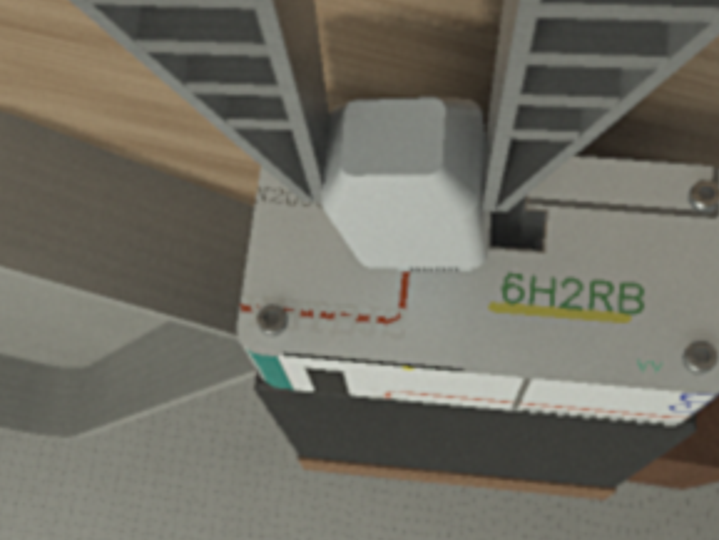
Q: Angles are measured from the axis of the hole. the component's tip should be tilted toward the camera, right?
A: yes
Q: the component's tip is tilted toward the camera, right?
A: no
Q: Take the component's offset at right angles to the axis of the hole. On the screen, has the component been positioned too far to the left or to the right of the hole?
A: It has been positioned too far to the left.
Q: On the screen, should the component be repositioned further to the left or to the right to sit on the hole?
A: It should be repositioned further to the right.
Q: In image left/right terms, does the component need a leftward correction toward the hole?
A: No
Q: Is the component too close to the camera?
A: Yes.
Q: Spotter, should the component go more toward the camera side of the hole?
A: No
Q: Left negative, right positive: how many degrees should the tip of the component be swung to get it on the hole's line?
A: -7°
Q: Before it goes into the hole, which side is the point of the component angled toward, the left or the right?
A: It's angled toward the right.
